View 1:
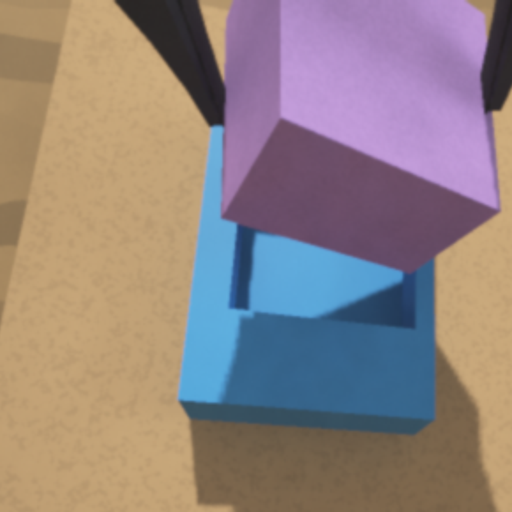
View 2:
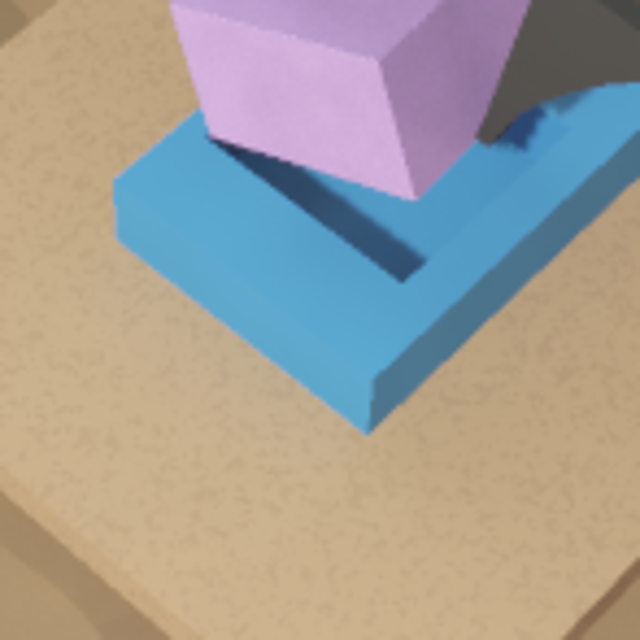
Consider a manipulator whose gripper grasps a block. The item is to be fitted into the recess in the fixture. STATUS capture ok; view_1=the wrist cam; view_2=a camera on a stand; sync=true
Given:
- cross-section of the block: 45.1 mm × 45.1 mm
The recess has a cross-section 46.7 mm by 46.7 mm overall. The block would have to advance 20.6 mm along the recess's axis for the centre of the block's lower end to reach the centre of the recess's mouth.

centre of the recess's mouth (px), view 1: [329, 236]
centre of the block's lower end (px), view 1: [324, 156]
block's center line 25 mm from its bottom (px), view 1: [388, 73]
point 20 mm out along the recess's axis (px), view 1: [340, 183]
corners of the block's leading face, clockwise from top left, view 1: [225, 20], [401, 109], [409, 274], [220, 219]
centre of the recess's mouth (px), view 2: [387, 132]
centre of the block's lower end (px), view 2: [389, 91]
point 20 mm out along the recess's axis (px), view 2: [394, 62]
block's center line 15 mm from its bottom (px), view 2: [370, 22]
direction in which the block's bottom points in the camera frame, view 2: [0.28, 0.81, 0.52]
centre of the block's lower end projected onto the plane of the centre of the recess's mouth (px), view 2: [382, 163]
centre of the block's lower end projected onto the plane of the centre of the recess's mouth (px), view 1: [315, 214]
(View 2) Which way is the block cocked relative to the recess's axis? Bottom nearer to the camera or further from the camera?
nearer
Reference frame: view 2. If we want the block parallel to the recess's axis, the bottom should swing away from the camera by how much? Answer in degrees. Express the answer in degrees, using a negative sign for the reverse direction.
+13.9
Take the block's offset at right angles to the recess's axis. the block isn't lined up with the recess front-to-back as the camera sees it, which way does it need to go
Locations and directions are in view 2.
back, away from the camera
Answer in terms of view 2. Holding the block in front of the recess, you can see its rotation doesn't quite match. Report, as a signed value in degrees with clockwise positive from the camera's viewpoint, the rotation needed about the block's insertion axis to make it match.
+4.4 degrees
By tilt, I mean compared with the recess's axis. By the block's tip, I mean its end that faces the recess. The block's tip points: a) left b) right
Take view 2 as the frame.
b
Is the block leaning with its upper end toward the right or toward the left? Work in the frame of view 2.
Its upper end is leaning toward the left.
